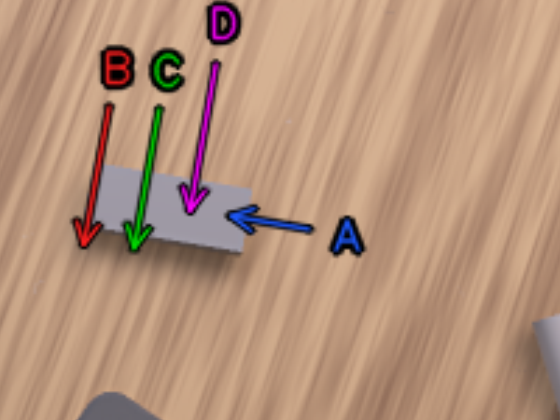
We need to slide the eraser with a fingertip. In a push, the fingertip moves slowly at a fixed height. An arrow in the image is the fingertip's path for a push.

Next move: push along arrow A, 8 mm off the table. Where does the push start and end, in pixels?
From [309, 229] to [231, 216]

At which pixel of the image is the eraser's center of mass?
[168, 209]

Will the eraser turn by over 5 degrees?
No
